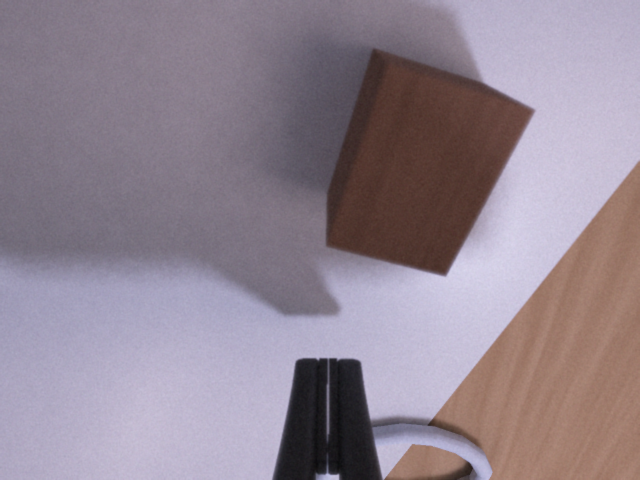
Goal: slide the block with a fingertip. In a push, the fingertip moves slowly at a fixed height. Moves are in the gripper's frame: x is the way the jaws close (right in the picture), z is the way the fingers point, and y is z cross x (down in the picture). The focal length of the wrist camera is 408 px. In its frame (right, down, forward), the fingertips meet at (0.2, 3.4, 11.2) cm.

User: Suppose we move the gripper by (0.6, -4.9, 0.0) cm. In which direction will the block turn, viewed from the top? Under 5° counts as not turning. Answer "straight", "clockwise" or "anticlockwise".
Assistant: clockwise
